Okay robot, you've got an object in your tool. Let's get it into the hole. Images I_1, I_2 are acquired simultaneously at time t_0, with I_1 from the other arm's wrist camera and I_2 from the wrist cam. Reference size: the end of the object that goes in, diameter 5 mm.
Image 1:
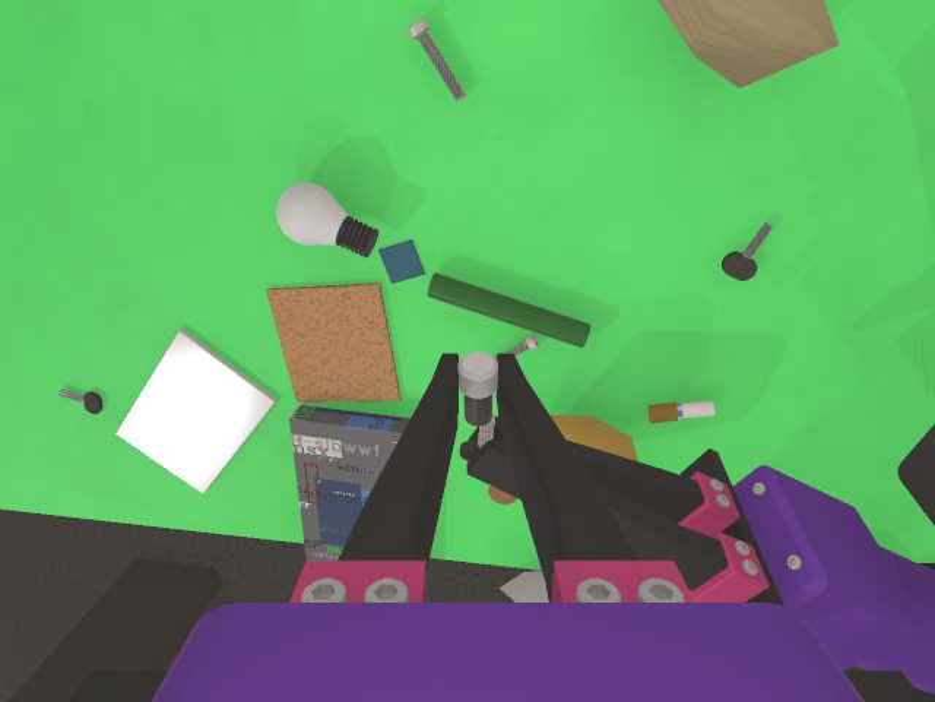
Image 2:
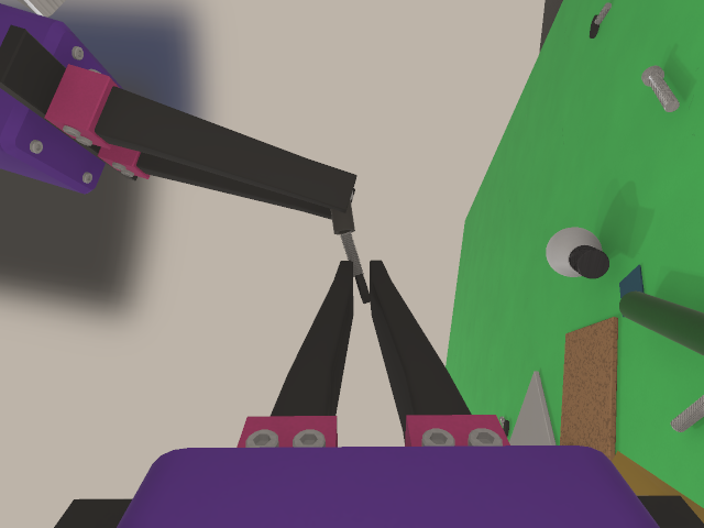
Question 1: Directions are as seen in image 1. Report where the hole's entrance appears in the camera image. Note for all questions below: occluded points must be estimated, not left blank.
[478, 415]
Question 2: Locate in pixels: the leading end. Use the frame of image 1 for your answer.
[488, 418]
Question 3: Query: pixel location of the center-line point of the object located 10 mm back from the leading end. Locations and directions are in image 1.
[486, 433]
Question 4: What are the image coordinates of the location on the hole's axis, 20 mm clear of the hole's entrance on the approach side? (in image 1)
[478, 452]
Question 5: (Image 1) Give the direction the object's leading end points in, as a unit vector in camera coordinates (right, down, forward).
[0.04, -0.60, -0.80]
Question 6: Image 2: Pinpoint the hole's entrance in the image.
[344, 231]
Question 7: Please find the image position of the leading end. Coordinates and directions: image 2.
[345, 234]
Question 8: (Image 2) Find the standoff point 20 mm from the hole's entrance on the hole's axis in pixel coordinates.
[351, 278]
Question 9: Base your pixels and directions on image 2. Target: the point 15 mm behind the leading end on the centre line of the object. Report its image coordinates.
[356, 268]
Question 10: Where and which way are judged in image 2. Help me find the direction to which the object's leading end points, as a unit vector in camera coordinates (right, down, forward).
[-0.30, -0.95, 0.10]
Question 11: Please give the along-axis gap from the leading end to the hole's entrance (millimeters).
1.8
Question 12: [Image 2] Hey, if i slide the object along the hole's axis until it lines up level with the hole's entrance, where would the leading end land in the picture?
[345, 230]
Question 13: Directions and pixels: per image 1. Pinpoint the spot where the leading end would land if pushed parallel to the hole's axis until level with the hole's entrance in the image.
[488, 414]
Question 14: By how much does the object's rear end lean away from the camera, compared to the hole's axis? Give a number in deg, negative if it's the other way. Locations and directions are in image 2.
+3
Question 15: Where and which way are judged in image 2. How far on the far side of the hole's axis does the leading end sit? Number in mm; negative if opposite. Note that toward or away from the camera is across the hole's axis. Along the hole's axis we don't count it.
-3.2
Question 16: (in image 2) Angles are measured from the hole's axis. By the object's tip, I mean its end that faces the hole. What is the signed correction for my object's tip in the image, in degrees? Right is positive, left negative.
9°
